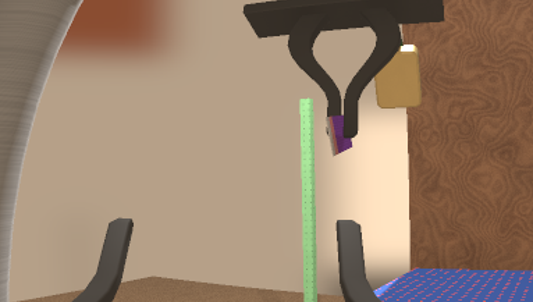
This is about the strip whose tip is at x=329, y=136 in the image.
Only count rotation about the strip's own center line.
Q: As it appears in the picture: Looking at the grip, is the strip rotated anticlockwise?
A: Yes
